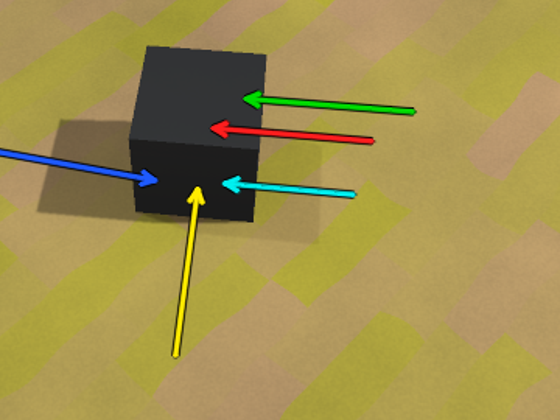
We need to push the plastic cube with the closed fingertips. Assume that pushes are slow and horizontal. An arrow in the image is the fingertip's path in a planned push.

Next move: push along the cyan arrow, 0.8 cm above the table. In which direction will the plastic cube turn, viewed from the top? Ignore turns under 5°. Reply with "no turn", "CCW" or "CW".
CW
